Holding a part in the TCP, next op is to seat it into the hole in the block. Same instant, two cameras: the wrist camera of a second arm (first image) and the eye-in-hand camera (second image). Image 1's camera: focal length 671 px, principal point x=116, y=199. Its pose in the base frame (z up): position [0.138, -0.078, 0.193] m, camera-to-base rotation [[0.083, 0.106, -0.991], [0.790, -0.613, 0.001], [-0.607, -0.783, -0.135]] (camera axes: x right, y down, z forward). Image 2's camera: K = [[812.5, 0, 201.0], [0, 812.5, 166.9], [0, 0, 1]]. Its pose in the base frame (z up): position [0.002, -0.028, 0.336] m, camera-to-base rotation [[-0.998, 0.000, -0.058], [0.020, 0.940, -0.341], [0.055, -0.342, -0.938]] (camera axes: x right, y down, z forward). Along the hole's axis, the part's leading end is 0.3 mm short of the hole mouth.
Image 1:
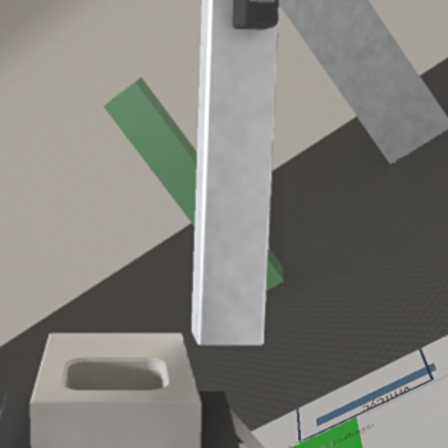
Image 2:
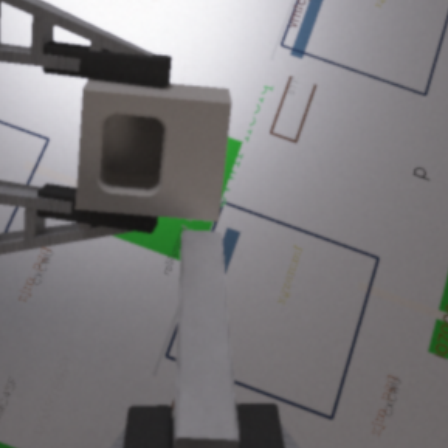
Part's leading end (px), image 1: x=226, y=337
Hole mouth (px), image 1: x=115, y=372
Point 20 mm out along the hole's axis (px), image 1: x=114, y=276
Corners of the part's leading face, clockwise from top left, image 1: x=191, y=329, x=253, y=329, x=264, y=345, x=198, y=345
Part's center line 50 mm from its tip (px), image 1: x=235, y=118
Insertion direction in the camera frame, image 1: [0.00, 0.99, 0.15]
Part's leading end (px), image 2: x=200, y=257
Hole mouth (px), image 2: x=131, y=154
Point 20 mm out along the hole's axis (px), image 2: x=125, y=180
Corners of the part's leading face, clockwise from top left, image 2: x=182, y=229, x=222, y=231, x=218, y=284, x=179, y=282
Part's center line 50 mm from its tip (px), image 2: x=202, y=362
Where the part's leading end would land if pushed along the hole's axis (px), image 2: x=200, y=257
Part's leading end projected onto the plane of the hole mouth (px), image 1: x=226, y=338
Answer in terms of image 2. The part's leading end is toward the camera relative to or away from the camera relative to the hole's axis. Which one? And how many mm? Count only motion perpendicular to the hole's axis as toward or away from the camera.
Away, 26 mm
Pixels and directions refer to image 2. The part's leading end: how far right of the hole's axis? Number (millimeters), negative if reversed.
19
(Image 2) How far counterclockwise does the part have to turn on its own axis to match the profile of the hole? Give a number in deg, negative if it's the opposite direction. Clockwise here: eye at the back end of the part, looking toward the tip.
-2
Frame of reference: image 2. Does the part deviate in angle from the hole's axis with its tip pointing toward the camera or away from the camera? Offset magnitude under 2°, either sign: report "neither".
neither
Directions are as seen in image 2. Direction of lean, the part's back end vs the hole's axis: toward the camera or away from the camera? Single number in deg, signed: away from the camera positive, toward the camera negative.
1
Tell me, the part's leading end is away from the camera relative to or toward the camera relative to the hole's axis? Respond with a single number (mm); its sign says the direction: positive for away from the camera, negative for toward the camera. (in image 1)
22
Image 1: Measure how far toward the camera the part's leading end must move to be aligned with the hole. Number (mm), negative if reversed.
22
